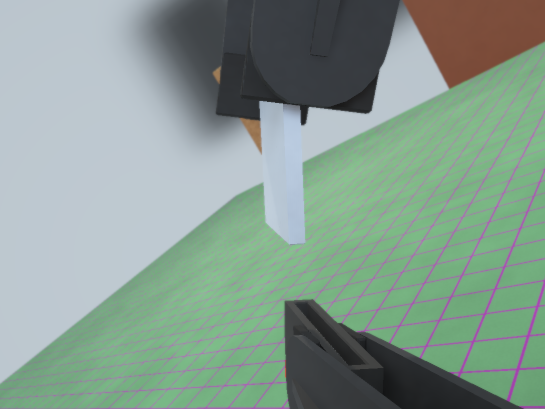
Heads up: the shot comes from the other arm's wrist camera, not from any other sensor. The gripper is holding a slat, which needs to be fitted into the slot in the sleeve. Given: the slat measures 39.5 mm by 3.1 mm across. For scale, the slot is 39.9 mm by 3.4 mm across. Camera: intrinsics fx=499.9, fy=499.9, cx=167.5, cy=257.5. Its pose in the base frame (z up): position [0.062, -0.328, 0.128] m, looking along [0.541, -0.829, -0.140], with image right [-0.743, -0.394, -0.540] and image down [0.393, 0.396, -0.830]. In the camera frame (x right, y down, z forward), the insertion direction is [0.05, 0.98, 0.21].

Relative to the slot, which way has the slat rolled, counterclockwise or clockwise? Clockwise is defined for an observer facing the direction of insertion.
clockwise
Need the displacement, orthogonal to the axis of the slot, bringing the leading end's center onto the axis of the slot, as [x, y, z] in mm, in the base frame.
[-8.8, 1.0, -4.4]
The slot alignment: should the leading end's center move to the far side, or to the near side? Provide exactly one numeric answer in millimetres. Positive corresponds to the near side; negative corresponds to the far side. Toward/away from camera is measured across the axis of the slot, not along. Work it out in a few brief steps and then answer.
Leading end at (282, 231), slot at (324, 328)
Gap along the axis ≈ 22.0 mm
Pushed straight in, it lands at (282, 322)
Its miss has a component of 3.9 px to the far side
Scale that way ≈ 1.46 px/mm
Offset = 3.9 / 1.46 = 2.7 mm
Answer: +2.7
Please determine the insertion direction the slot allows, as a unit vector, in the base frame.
[0.46, 0.19, -0.87]
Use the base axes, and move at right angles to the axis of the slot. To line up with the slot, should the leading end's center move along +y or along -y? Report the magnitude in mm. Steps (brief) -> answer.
Move right ≈ 9.5 mm, along [-0.86, -0.16, -0.49]
Move to the far side ≈ -2.6 mm, along [0.24, -0.97, -0.09]
y: 9.5 × -0.16 + -2.6 × -0.97 = 1.0 mm
Answer: +y, 1.0 mm
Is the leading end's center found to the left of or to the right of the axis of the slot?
left
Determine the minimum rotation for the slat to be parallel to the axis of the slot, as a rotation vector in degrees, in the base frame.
[-1, -2, -1]
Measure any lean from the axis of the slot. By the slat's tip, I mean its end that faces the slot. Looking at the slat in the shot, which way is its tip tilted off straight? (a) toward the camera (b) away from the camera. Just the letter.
a
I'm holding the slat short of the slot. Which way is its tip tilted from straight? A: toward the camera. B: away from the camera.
A
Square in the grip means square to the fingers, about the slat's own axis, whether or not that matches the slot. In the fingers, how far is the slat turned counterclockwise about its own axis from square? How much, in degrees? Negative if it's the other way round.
-5
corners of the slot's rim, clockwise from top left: (294, 302), (307, 302), (367, 363), (349, 364)
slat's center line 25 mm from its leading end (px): (277, 120)
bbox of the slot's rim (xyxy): [294, 302, 367, 364]
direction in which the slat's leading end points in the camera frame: [0.08, 0.98, 0.17]
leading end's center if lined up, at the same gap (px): (325, 233)
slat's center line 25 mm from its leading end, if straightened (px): (281, 119)
